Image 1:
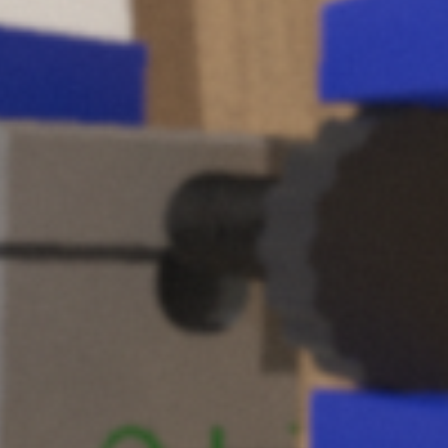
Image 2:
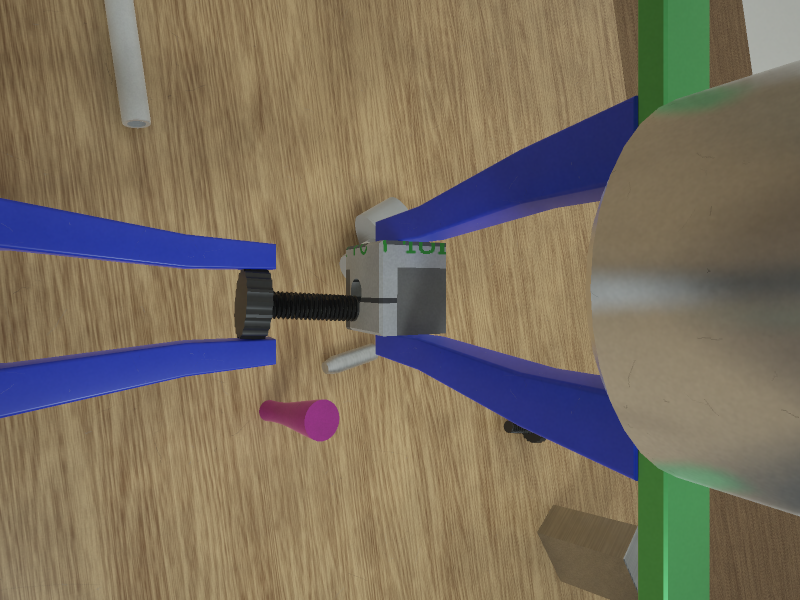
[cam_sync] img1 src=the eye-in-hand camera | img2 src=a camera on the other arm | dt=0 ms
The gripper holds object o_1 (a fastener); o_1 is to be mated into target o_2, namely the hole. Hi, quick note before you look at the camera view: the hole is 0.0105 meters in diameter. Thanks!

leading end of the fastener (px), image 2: (355, 308)
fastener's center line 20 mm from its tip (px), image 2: (302, 306)
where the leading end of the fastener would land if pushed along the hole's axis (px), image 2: (356, 308)
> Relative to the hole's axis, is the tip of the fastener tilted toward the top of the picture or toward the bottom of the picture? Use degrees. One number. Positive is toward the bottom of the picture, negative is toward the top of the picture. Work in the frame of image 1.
-3
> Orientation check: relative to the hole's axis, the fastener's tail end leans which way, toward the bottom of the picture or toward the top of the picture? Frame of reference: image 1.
down
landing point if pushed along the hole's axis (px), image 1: (205, 220)
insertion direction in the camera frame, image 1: [-0.50, -0.02, 0.87]
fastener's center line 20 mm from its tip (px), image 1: (307, 234)
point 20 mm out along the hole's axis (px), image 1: (303, 288)
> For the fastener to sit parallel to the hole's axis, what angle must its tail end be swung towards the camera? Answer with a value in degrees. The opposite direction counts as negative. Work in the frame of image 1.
0
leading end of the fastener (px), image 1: (207, 220)
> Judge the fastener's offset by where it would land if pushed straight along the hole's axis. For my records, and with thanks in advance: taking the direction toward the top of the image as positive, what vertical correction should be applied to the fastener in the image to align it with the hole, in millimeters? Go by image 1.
-6.0 mm
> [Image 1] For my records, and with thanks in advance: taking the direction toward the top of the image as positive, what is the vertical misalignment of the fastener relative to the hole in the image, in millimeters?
+6.0 mm
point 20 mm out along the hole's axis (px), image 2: (303, 292)
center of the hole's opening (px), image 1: (203, 282)
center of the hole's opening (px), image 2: (356, 292)
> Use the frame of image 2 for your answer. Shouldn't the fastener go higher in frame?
Yes
